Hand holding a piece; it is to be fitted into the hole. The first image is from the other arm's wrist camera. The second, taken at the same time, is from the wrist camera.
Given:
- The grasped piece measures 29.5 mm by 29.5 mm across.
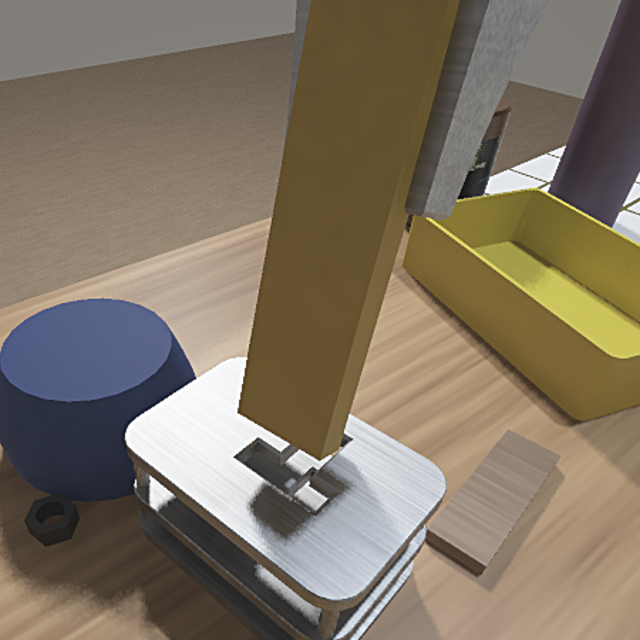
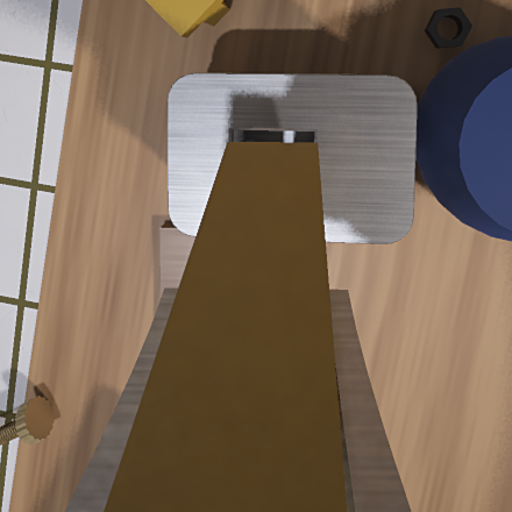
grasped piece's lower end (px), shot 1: [307, 420]
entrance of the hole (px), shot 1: [306, 455]
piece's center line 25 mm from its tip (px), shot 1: [327, 341]
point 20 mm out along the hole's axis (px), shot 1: [312, 408]
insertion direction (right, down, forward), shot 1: [-0.02, 0.70, 0.71]
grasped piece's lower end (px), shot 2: [273, 182]
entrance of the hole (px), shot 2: [272, 172]
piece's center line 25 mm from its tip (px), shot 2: [268, 224]
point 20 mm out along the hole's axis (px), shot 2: [265, 184]
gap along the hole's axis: 13 mm
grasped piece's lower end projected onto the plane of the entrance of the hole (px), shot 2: [277, 174]
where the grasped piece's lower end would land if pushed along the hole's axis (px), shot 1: [302, 451]
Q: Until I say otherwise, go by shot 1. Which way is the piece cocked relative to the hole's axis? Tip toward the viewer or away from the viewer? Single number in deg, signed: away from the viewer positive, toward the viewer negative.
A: -15.6
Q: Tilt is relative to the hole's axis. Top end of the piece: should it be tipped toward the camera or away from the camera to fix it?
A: toward
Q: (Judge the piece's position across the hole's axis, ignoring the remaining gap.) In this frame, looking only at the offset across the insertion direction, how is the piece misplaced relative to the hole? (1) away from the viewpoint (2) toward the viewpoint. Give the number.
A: 1
